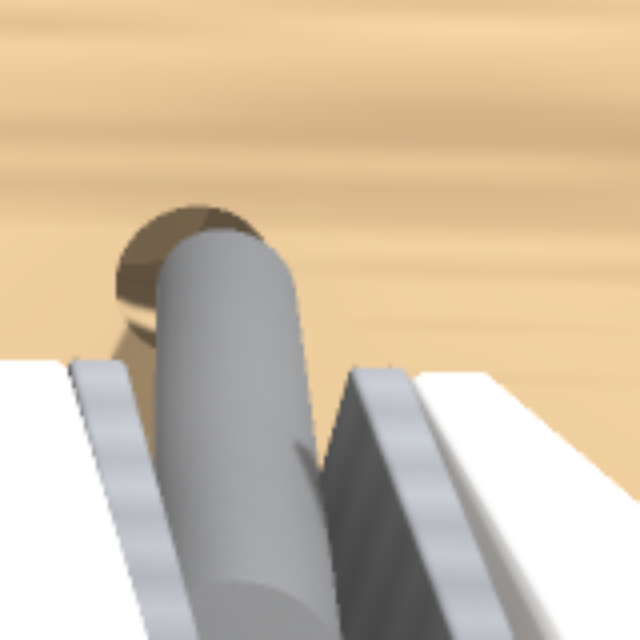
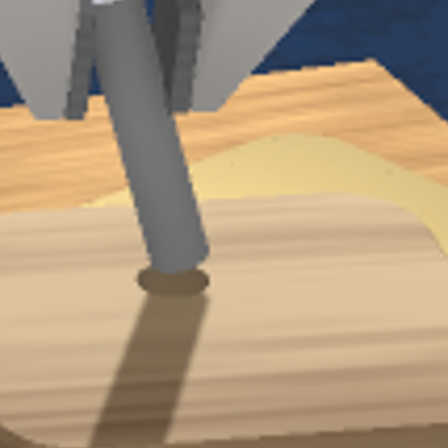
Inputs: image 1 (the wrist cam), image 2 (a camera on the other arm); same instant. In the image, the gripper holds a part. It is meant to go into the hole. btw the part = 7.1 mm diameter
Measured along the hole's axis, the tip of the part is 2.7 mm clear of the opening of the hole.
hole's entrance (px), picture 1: [195, 282]
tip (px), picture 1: [226, 293]
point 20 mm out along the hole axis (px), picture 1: [318, 469]
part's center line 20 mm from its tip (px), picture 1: [235, 474]
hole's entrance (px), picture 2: [173, 279]
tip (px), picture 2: [180, 256]
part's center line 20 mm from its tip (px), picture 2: [139, 109]
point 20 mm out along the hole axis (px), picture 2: [178, 125]
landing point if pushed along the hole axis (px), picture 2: [179, 276]
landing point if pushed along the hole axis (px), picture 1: [211, 272]
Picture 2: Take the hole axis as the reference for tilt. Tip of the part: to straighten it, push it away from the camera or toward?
Toward
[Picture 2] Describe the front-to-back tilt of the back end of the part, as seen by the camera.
Leaning toward the camera
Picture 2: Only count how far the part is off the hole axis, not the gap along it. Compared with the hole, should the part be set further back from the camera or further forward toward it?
Further forward
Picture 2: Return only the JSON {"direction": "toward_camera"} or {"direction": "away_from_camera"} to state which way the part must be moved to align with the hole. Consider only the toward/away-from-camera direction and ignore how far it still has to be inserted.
{"direction": "toward_camera"}
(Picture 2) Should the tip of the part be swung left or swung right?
It should be swung left.
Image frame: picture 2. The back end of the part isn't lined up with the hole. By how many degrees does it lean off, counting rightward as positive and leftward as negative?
-14.9°
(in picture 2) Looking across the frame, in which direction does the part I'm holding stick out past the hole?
To the right.
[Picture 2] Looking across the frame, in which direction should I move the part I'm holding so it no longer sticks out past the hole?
To the left.
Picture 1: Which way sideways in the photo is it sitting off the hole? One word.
right
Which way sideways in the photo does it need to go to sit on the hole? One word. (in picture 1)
left
